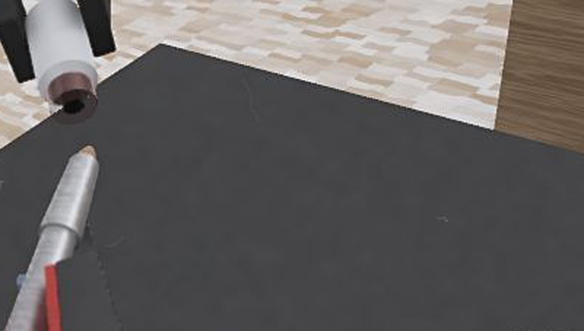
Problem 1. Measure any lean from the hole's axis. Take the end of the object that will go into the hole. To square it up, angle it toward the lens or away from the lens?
Toward the lens

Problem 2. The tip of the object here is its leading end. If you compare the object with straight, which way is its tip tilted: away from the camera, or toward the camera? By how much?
Away from the camera, 9.8 degrees

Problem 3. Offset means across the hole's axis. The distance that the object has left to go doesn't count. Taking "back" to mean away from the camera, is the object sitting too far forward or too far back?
too far forward

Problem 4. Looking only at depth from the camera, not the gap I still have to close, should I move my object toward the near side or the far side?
Toward the far side.

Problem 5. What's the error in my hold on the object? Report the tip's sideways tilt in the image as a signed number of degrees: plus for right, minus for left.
23.0°

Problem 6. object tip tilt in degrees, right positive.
23.0

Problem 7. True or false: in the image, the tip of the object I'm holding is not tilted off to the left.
True

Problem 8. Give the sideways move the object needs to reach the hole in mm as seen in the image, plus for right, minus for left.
-1.1 mm

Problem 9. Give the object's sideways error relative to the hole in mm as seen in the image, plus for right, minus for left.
+1.1 mm

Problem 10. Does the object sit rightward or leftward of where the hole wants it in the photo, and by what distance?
Rightward, 1.1 mm
